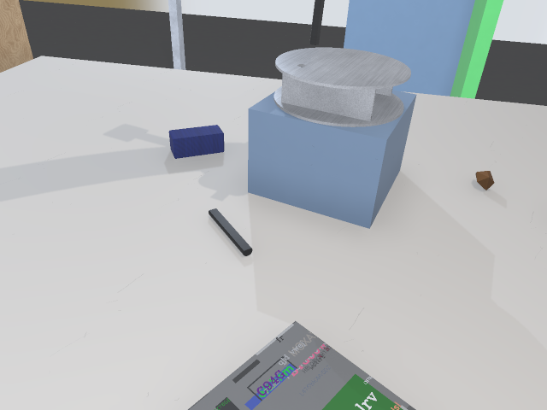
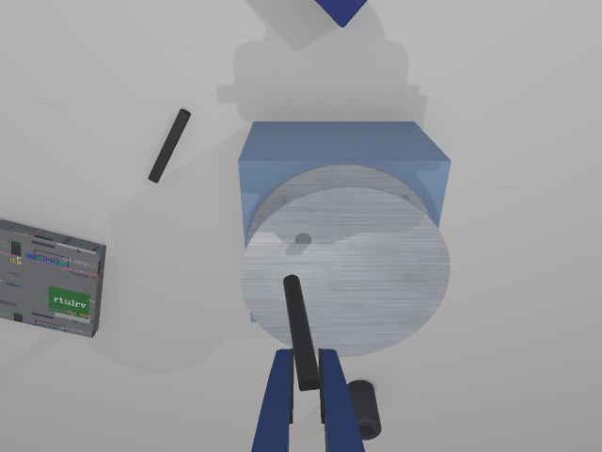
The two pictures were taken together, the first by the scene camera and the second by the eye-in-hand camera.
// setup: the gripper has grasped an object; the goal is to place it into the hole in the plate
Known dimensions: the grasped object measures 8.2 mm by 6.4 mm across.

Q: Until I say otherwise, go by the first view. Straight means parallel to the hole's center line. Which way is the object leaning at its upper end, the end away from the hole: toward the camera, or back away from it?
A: Back away from it
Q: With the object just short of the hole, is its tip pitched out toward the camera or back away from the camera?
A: Out toward the camera
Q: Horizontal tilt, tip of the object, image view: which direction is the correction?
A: Right
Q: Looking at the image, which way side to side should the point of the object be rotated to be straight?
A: Right
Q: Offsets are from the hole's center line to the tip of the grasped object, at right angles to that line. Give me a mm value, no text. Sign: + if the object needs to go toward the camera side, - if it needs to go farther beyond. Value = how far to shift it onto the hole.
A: -10
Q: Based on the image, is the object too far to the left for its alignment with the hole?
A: No
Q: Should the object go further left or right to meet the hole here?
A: left
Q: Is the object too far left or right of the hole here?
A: right
